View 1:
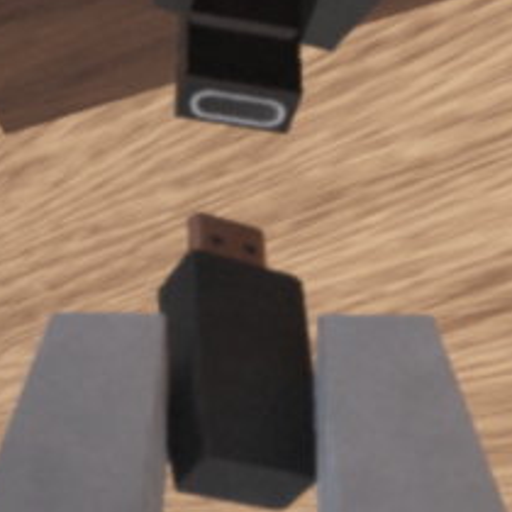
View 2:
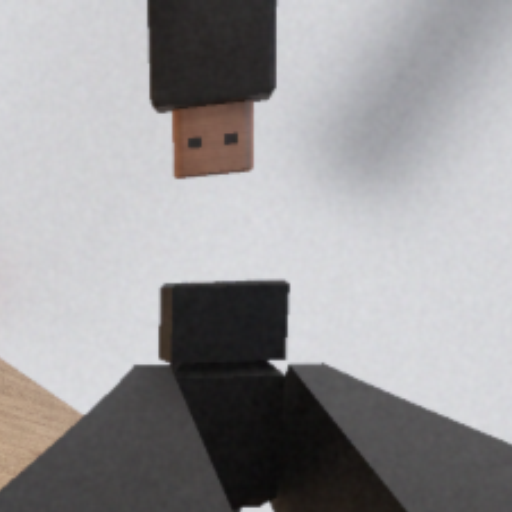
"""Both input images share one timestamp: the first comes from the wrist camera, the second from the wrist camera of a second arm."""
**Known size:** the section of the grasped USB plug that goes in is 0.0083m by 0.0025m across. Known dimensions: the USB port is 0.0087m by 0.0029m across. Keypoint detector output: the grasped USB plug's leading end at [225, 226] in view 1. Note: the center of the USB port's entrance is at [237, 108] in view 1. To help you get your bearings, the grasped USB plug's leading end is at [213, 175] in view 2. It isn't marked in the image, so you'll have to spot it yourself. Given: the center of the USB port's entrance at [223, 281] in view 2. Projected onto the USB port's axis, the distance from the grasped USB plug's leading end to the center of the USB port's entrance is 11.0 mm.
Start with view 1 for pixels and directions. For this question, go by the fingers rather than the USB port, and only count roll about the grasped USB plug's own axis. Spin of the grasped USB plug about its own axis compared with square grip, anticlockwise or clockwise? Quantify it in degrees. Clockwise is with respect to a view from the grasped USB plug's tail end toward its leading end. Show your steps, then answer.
Across its leading end, its midline runs from [188, 215] to [261, 236]
Square in the fingers, that would run from [184, 228] to [267, 223]
So it's rolled about 28° clockwise
Answer: Clockwise, 28 degrees
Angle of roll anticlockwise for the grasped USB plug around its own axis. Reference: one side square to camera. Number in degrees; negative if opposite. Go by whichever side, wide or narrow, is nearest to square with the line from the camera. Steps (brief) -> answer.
Across its leading end, its midline runs from [188, 215] to [261, 236]
Square to the camera, that would run from [184, 229] to [267, 222]
So it's rolled about 30° clockwise
Answer: -30
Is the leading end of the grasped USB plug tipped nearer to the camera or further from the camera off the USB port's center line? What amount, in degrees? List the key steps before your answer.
If it were straight, the grasped USB plug would be seen about 52° from end-on
It's seen about 51° from end-on
Its tail end leans 52 - 51 = 1° nearer to the camera, so its leading end points further from the camera
Answer: Further, 1 degree
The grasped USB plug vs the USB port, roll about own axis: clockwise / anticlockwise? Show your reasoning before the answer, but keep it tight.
Across its leading end, its midline runs from [188, 215] to [261, 236]
Matched to the USB port, that would run from [184, 222] to [265, 229]
So it's rolled about 15° clockwise
Answer: Clockwise
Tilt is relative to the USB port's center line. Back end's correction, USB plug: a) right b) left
b
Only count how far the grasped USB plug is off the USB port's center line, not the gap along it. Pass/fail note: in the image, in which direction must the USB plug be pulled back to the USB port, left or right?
Right
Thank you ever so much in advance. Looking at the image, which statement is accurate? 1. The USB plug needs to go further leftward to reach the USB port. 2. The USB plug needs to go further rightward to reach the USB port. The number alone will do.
2
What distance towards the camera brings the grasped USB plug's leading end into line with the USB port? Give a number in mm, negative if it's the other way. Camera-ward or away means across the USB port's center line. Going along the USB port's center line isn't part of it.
5.1
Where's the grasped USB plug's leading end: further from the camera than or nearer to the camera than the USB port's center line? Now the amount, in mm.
Further, 5.1 mm
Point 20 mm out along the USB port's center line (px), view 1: [238, 269]
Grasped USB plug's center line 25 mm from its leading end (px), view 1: [243, 450]
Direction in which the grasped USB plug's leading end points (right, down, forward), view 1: [-0.06, -0.77, 0.64]
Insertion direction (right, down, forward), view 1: [0.01, -0.79, 0.62]
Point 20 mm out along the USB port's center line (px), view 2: [229, 72]
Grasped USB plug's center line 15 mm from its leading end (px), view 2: [211, 18]
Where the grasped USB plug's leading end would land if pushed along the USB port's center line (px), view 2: [210, 281]
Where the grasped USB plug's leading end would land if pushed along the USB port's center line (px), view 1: [226, 142]
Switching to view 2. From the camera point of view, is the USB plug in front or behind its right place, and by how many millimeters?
Behind, 5.1 mm
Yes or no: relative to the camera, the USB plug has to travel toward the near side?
Yes
